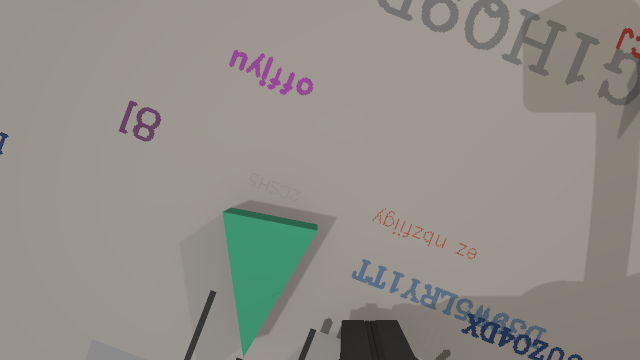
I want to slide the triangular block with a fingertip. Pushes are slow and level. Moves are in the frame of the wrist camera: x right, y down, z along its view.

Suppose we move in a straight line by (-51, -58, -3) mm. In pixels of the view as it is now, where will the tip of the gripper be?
(250, 203)

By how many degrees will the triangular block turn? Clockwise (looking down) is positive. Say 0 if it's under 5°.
-34
